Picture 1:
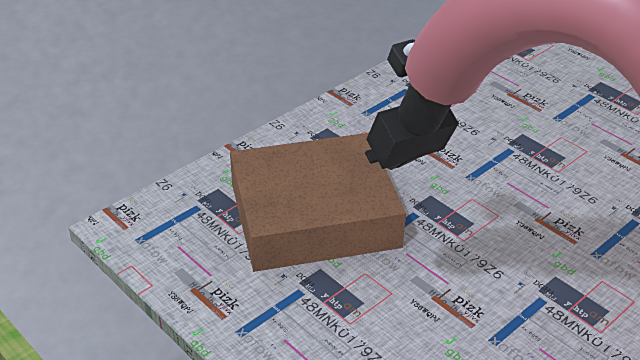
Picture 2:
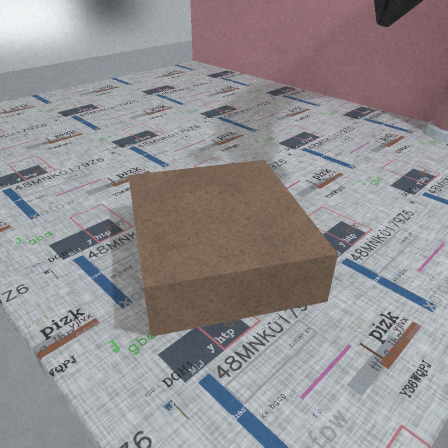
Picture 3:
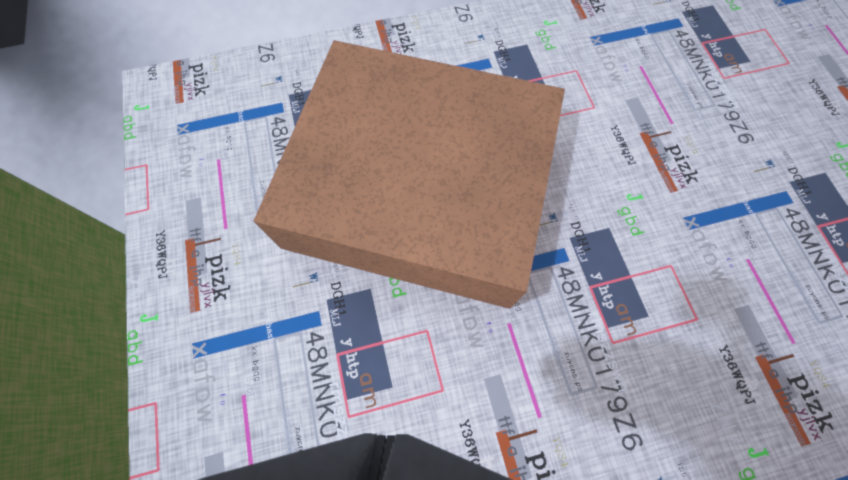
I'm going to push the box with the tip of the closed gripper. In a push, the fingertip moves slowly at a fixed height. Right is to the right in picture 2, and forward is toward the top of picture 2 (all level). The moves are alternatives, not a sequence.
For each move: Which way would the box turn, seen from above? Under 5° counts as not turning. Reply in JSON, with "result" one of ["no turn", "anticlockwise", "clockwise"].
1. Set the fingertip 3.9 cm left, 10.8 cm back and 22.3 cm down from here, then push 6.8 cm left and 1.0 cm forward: {"result": "no turn"}
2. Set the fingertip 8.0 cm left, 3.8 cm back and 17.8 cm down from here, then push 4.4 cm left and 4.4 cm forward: {"result": "anticlockwise"}
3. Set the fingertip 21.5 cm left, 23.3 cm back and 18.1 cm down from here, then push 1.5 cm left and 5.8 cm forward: {"result": "clockwise"}
